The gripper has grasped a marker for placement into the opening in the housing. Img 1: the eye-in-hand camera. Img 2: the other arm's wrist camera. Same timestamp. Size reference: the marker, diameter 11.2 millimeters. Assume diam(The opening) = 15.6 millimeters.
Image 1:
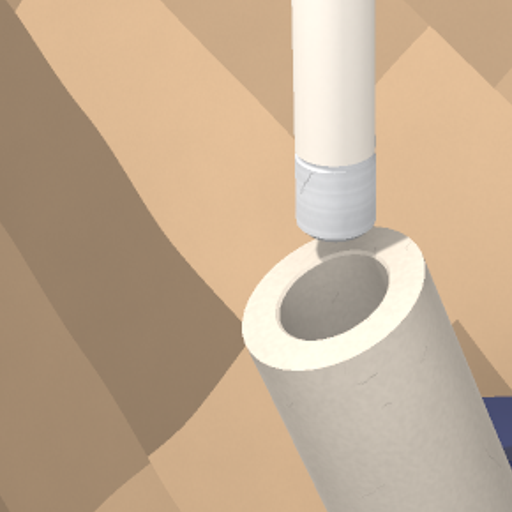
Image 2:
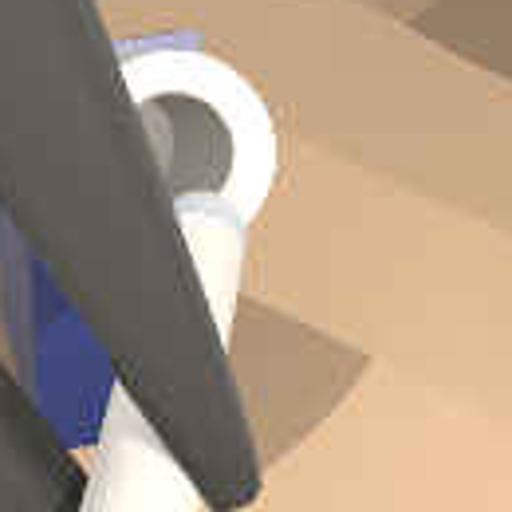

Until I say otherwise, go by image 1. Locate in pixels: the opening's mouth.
(332, 293)
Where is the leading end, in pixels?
(336, 224)
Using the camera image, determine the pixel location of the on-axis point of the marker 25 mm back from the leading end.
(334, 57)
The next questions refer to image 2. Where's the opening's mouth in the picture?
(174, 154)
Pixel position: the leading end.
(202, 231)
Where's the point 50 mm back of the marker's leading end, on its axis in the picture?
(170, 374)
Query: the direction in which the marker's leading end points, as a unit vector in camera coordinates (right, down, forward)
[0.13, -0.31, 0.94]
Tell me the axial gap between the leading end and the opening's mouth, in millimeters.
3.1 mm
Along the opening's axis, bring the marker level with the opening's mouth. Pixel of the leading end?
(197, 229)
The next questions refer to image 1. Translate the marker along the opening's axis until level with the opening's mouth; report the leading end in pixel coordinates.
(343, 242)
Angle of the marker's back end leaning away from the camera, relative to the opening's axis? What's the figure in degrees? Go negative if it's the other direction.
1
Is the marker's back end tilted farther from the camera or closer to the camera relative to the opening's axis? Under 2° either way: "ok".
ok
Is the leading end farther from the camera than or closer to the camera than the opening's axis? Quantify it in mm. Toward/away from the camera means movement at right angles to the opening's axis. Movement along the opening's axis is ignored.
Farther, 9.2 mm
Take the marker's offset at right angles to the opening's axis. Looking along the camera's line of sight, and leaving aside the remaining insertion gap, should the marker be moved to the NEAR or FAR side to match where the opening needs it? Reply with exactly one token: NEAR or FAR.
NEAR
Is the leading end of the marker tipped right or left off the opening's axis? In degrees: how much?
Left, 21°
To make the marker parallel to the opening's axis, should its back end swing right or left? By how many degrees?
Left, 21°
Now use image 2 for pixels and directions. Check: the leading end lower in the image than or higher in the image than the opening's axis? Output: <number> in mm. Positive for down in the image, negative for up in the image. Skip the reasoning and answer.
9.7
